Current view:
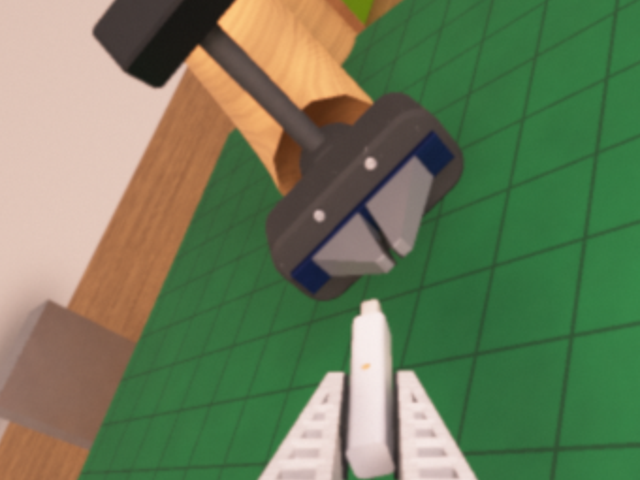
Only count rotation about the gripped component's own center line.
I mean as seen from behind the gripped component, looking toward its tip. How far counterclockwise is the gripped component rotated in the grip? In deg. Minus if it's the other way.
15

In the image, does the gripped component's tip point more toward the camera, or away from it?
away
